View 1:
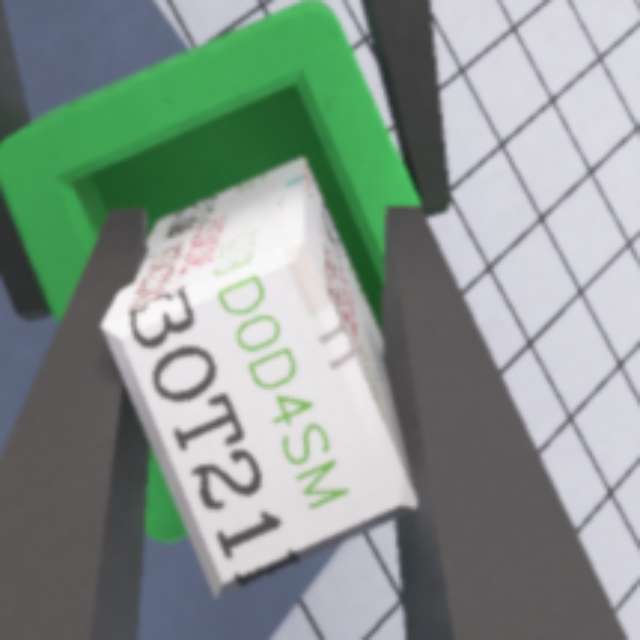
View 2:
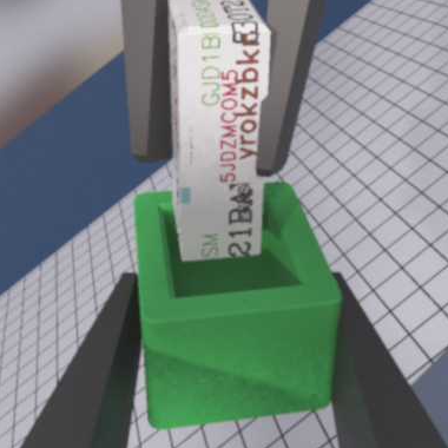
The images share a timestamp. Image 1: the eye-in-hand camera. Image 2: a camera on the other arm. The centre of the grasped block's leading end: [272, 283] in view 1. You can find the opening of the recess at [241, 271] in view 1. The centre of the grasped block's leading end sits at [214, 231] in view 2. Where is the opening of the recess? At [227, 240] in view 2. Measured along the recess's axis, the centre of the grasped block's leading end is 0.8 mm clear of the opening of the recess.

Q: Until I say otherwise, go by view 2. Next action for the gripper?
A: It's lined up and straight, so slide it straight in.
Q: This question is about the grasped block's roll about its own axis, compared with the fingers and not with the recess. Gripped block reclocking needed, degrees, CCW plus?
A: -22.9°
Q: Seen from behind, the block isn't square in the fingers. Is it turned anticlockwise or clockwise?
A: anticlockwise
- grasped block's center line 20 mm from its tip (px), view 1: [267, 338]
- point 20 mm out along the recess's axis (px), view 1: [233, 322]
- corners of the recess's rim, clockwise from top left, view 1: [69, 183], [295, 83], [415, 360], [186, 462]
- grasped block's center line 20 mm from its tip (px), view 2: [214, 132]
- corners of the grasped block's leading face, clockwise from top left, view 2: [178, 209], [237, 204], [253, 255], [187, 261]
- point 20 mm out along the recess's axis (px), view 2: [227, 141]
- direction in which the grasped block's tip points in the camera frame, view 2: [-0.01, 0.90, 0.44]
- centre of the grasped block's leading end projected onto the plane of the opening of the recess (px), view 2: [214, 235]
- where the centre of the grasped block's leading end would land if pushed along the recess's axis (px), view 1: [272, 281]
